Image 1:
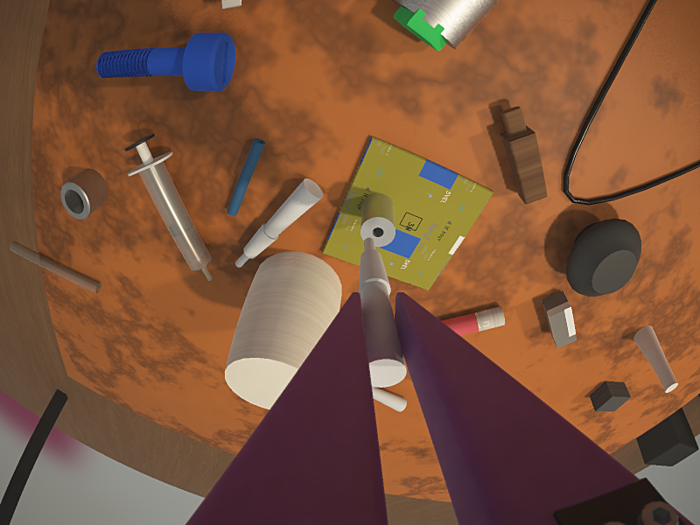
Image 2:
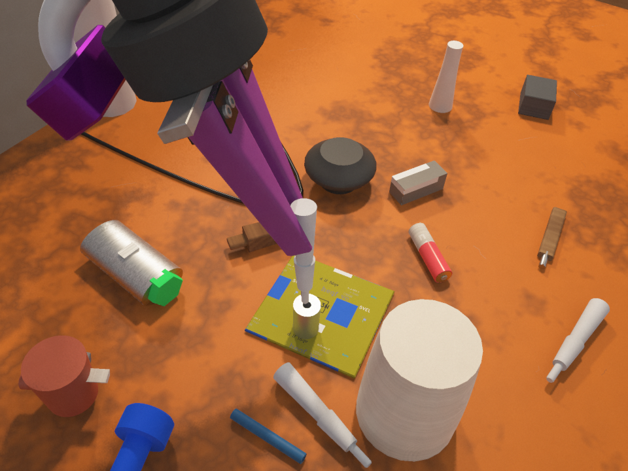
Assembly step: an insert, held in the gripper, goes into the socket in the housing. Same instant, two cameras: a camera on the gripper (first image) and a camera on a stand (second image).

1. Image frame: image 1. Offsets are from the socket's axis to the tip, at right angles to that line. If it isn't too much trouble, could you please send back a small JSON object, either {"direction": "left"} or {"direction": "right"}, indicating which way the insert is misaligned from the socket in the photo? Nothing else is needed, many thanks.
{"direction": "left"}
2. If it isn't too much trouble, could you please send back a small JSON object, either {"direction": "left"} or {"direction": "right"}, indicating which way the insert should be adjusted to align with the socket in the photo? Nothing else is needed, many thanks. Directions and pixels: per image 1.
{"direction": "right"}
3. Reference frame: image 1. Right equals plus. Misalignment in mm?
-4.4 mm
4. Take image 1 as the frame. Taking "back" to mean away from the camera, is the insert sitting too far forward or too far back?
too far forward
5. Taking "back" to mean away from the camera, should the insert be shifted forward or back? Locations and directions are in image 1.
back
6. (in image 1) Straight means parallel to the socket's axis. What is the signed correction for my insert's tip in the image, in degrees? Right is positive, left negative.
5°
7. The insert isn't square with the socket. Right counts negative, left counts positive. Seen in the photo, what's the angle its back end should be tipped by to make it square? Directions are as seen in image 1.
5°
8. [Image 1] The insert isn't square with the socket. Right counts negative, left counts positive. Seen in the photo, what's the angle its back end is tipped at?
-5°
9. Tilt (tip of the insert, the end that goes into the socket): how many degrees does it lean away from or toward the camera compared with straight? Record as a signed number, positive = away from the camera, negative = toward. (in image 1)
2°
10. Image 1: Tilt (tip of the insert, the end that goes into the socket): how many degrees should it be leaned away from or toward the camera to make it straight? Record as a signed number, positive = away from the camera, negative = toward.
-2°
